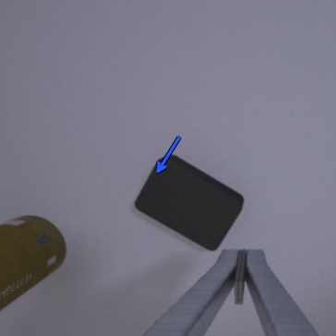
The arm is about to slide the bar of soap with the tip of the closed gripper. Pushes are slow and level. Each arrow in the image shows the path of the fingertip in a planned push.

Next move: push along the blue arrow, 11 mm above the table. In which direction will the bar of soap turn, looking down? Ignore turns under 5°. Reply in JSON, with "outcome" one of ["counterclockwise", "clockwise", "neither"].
{"outcome": "counterclockwise"}
